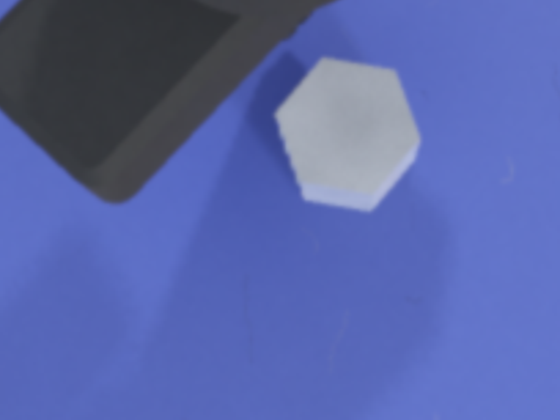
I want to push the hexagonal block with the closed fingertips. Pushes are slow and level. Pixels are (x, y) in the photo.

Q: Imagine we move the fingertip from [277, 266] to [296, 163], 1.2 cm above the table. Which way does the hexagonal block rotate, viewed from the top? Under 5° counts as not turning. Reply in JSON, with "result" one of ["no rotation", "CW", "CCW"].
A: {"result": "CW"}

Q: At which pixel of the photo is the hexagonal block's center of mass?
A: [347, 137]

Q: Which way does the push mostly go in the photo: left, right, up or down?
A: up
